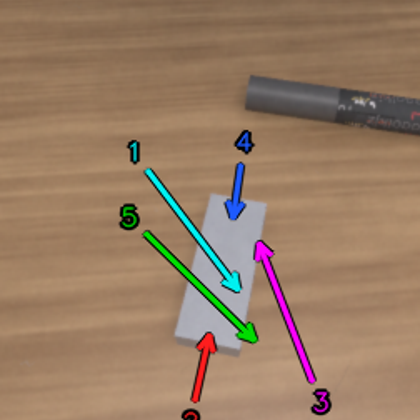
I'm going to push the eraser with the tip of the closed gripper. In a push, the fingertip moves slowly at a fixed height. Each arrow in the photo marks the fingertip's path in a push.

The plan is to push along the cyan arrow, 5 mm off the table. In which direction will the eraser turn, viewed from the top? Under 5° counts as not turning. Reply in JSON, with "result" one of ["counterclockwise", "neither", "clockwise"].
{"result": "clockwise"}
